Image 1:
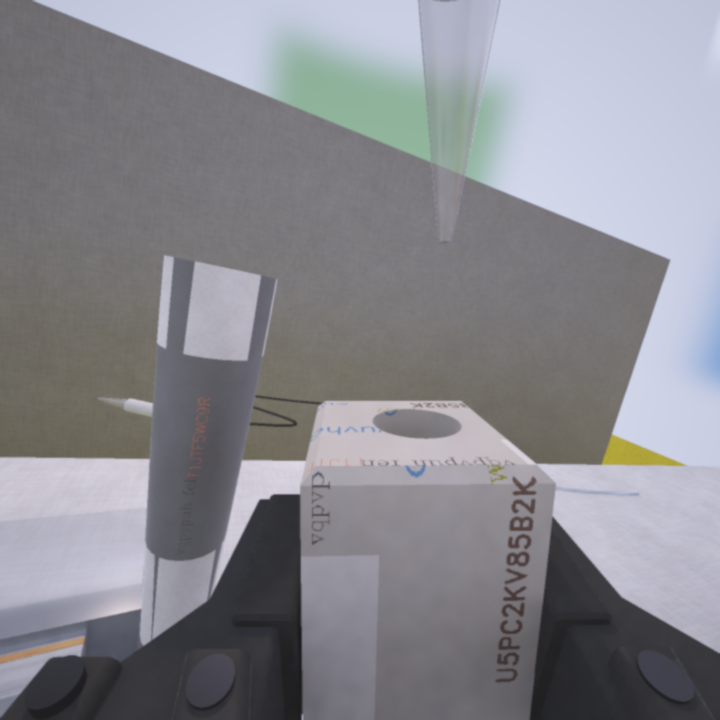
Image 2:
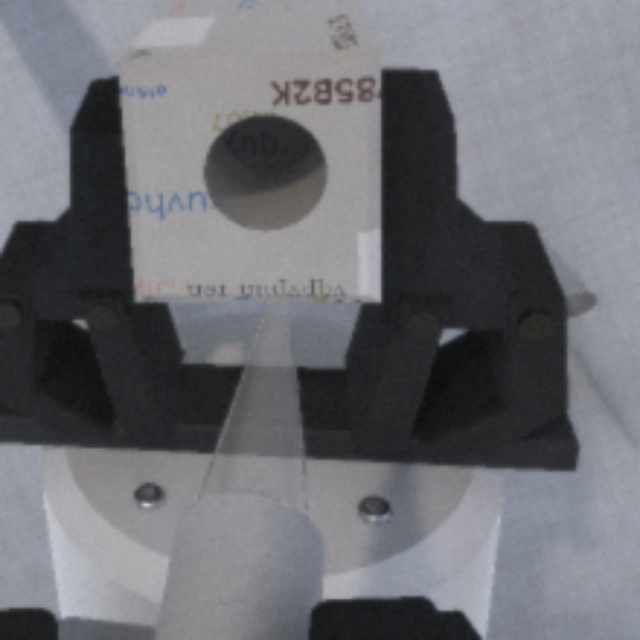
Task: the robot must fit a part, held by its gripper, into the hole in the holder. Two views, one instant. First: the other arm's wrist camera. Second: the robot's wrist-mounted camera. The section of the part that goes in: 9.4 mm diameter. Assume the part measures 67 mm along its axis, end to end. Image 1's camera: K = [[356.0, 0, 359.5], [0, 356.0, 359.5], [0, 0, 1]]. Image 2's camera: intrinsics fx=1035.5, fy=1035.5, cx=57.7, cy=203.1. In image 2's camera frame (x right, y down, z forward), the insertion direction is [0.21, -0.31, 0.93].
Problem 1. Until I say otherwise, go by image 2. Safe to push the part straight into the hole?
No. Swing the part's rear end 3 degrees to the right and 19 degrees toward the viewer, pivoting on its tip. Move the part 2.3 mm to the left and 4.6 mm toward the viewer. Then guide it straight in.

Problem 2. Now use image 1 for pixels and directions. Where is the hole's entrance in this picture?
(416, 422)

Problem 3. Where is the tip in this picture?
(444, 242)

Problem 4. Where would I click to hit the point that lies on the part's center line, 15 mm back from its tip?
(452, 116)

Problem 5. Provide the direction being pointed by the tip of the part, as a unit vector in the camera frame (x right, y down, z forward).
[0.05, 0.88, 0.46]

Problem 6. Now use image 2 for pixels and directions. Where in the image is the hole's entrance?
(264, 173)

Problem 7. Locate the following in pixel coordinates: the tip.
(279, 300)

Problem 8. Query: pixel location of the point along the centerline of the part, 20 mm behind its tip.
(259, 459)

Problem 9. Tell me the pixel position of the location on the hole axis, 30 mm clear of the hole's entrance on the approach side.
(257, 261)

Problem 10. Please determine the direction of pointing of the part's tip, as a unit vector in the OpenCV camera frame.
[0.25, -0.59, 0.77]

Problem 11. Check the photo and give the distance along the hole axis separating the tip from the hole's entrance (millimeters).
28.5

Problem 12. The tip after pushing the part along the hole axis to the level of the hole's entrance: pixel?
(282, 210)

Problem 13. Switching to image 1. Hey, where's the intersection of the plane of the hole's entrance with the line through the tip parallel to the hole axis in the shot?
(434, 432)
